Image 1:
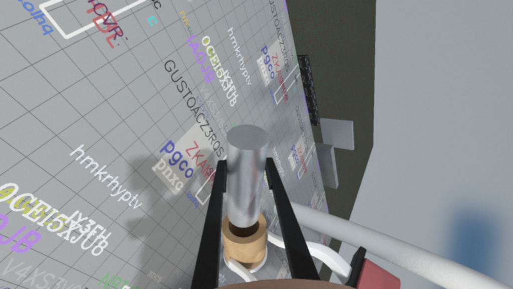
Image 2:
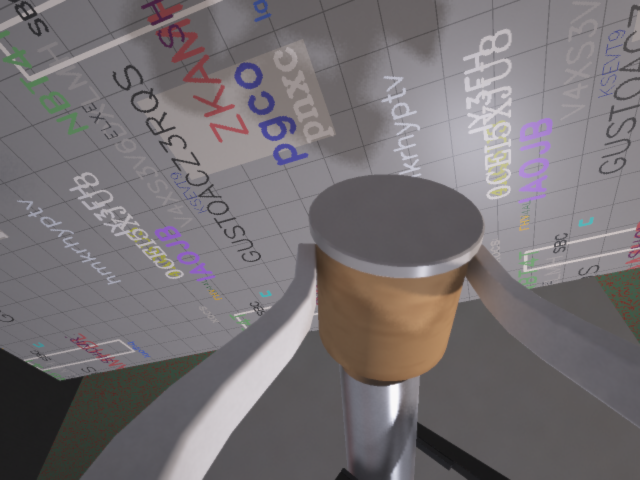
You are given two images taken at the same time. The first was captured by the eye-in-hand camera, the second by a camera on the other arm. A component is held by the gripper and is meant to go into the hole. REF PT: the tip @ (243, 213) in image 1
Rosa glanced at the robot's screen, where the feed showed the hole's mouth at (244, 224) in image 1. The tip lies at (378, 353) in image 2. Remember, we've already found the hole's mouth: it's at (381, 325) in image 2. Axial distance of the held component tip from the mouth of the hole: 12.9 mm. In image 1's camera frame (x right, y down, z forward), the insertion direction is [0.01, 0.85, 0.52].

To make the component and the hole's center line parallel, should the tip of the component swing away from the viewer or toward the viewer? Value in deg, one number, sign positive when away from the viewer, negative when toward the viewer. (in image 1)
-7.5
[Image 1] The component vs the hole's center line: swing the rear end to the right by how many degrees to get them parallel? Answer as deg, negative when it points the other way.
-3.6
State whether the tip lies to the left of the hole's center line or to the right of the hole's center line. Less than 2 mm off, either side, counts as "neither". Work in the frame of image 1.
neither
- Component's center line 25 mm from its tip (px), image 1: (244, 193)
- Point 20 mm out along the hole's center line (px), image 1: (243, 207)
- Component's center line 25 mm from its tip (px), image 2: (379, 407)
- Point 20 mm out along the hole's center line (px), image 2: (377, 367)
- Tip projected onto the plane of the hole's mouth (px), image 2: (382, 325)
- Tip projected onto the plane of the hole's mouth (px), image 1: (244, 224)
